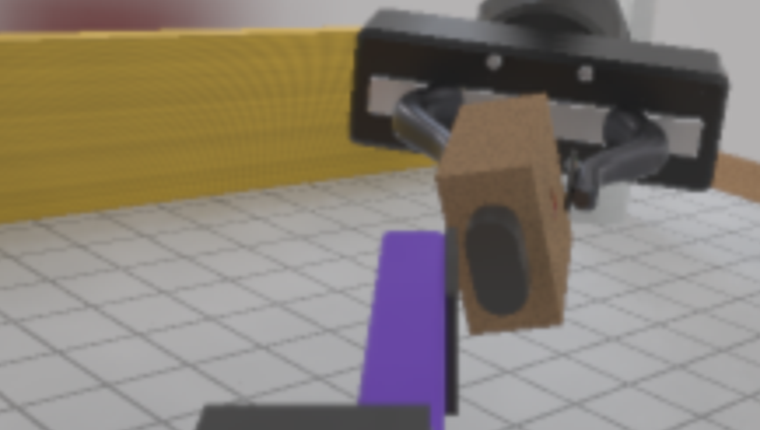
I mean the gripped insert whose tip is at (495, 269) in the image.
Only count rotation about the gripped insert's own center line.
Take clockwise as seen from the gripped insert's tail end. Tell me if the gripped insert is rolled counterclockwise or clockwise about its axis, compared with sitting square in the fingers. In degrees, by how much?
17° clockwise

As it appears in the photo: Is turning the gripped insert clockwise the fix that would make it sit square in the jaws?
yes

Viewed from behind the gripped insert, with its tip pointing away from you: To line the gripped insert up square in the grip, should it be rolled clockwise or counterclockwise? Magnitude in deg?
17° counterclockwise

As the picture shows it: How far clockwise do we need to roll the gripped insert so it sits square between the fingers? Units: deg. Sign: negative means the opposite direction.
17

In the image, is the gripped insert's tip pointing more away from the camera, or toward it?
toward
